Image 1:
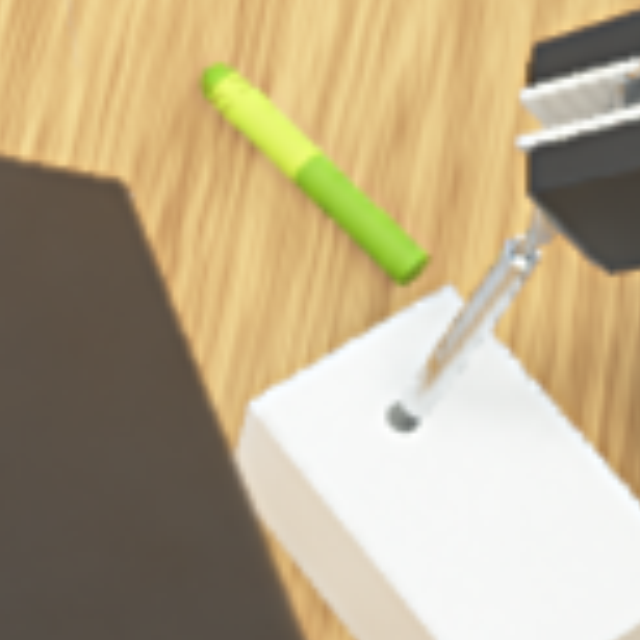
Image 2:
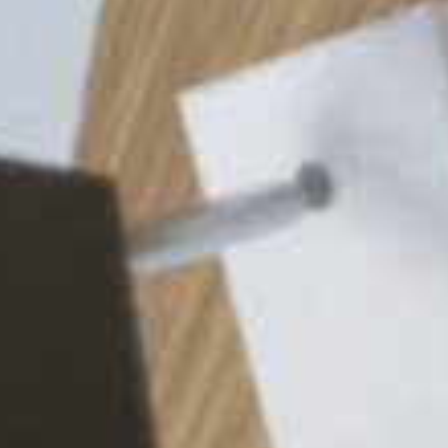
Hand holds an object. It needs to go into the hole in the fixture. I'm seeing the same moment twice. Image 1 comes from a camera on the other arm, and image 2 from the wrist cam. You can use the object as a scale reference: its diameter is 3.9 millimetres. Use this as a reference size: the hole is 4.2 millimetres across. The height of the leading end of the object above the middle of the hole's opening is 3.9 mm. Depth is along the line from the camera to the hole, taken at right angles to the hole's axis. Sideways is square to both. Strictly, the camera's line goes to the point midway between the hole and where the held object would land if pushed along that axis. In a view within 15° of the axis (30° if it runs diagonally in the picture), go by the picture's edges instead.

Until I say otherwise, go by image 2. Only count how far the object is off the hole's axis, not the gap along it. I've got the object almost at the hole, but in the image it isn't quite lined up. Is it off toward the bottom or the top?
bottom
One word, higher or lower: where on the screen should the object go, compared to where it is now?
higher
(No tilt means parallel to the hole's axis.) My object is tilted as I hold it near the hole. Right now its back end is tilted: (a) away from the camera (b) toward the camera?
b
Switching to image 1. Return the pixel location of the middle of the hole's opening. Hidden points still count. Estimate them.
[403, 417]
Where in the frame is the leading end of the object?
[416, 404]
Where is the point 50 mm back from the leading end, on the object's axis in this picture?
[612, 122]
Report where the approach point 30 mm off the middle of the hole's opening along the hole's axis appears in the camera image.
[451, 282]
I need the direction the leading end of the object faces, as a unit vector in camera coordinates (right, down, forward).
[-0.24, 0.63, 0.74]
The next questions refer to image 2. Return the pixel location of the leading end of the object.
[287, 202]
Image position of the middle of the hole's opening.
[313, 186]
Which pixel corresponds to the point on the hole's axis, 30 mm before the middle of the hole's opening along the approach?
[32, 251]
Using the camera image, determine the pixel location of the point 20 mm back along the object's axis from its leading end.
[156, 241]
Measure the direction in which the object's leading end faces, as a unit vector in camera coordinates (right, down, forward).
[0.57, 0.04, 0.82]
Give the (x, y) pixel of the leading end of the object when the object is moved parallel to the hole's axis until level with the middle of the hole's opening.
[319, 195]
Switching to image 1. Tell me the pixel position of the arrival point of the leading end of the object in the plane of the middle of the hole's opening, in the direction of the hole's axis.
[410, 421]
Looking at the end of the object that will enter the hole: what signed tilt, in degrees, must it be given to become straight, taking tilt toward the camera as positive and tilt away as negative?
-11°
